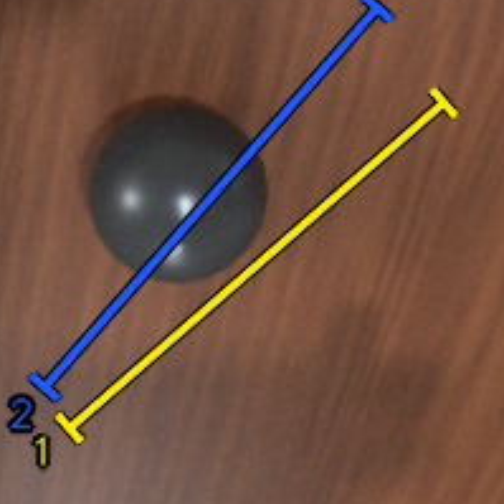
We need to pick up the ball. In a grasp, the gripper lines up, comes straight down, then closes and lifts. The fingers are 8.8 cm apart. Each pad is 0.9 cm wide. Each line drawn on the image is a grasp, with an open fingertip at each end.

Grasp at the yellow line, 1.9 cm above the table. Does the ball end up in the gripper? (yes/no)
no
